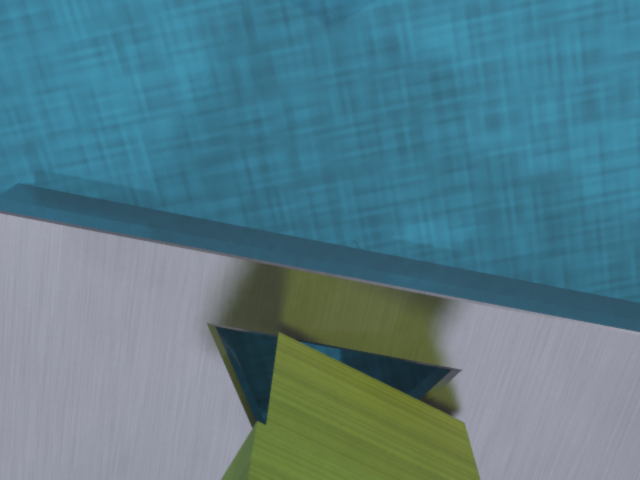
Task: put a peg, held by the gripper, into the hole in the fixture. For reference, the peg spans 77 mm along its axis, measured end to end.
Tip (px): (343, 423)
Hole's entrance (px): (320, 409)
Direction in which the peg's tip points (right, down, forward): [0.01, -0.37, 0.93]
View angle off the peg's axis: 35°
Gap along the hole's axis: 2 mm
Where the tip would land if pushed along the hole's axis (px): (343, 418)
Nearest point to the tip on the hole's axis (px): (320, 414)
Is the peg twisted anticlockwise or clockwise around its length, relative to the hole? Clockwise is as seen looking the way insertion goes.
Clockwise
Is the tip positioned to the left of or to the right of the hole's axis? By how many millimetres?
Right, 5 mm
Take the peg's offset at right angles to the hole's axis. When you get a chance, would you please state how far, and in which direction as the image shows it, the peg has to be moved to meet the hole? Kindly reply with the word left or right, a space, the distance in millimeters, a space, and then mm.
left 5 mm
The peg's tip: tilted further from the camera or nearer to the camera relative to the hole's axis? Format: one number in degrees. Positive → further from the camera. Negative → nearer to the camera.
-1
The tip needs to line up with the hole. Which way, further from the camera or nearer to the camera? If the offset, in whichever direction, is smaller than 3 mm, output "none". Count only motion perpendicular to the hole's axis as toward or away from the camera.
none
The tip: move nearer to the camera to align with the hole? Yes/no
Yes
